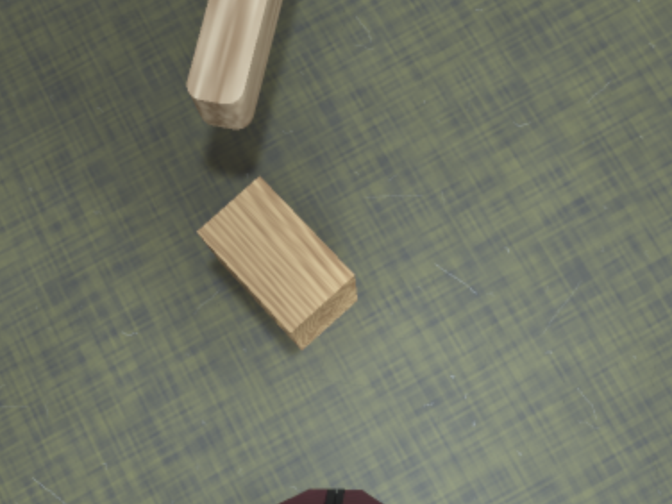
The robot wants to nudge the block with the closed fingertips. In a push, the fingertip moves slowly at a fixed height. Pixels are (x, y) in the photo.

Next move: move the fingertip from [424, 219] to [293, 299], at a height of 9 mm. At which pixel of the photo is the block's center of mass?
[281, 268]

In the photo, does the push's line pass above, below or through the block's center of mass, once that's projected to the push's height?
Below it

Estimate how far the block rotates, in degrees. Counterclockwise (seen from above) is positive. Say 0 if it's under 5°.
-72
